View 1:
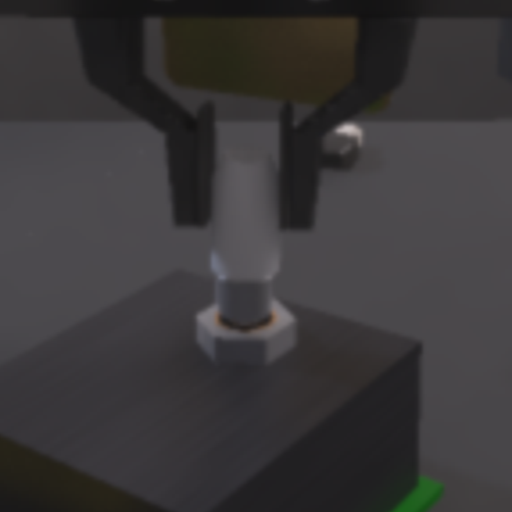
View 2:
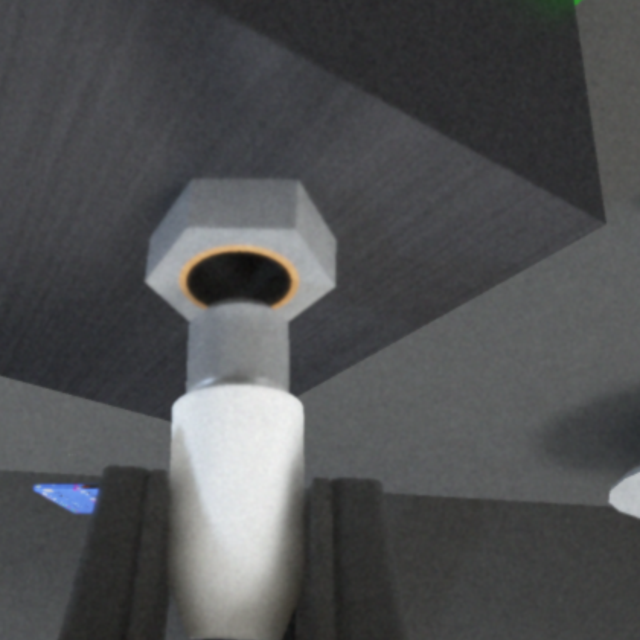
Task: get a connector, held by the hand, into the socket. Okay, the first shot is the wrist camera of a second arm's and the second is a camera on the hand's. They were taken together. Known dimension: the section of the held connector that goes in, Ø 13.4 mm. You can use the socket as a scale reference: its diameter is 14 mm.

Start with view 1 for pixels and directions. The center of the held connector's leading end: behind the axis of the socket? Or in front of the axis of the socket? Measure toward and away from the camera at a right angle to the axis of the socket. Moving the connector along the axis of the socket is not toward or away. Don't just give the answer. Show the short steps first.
View 1: tip at [244, 315], socket at [245, 317]
View 2: tip at [238, 316], socket at [238, 283]
Let g be the gap along the axis, d the offset away from view 1's camera, and s the offset to the right in view 1
s ≈ -0.3 mm
In view 1 it looks 0.5 mm out along the axis: 0.89 g + 0.45 d = 0.5
In view 2 it looks 4.3 mm out along the axis: 0.82 g - 0.56 d - 0.08 s = 4.3
Solving: g = 2.5 mm, d = -3.9 mm
Answer: in front
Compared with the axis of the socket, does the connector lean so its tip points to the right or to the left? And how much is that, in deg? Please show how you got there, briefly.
Tip at [244, 315]
30 mm back along its center line: [246, 204]
If it were straight, that would be at [240, 202]
The difference has a component of 5.5 px to the right
At about 4.22 px/mm, that's 5.5 / 4.22 = 1.3 mm
Its tail end leans asin(1.3 / 30) = 2° that way, so its tip points to the left
Answer: left, 2 deg
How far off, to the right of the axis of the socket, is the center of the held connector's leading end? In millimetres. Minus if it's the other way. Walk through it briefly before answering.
Tip at [244, 315], socket at [245, 317]
Gap along the axis ≈ 2.5 mm
Pushed straight in, it lands at [244, 324]
Its miss has a component of 1.1 px to the left
Scale that way ≈ 4.03 px/mm
Offset = 1.1 / 4.03 = 0.3 mm
Answer: -0.3
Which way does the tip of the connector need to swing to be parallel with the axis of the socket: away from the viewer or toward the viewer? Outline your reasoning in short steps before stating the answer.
If it were straight, the connector would be seen about 63° from end-on
It's seen about 61° from end-on
Its tail end leans 63 - 61 = 2° toward the viewer, so its tip points away from the viewer
Answer: toward
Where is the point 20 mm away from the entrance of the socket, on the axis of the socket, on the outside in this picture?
[243, 244]
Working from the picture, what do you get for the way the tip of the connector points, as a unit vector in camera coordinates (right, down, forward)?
[-0.01, 0.92, 0.40]
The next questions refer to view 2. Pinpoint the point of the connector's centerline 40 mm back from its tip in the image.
[234, 614]
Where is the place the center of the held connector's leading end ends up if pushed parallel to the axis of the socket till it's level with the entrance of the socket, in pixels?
[239, 300]
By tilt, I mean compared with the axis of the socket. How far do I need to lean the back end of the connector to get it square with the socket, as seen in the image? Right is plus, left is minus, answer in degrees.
-3°
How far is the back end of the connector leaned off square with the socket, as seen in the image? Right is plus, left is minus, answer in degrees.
3°
